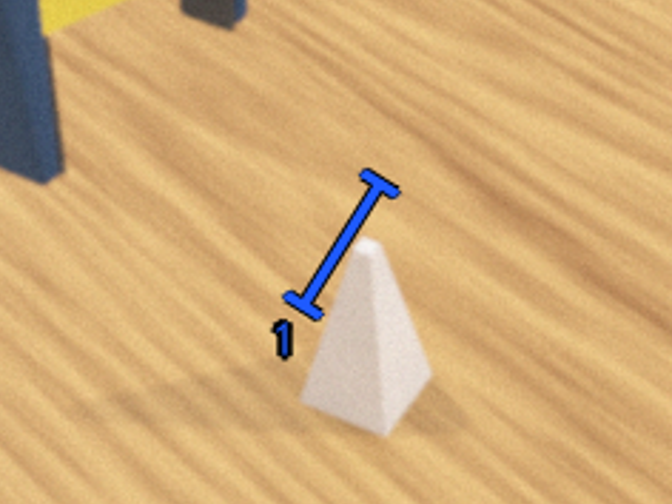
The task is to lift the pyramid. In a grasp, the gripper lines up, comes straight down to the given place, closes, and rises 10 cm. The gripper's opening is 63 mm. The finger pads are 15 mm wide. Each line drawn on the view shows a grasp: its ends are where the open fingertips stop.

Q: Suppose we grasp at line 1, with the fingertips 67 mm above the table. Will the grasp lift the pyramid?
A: No.
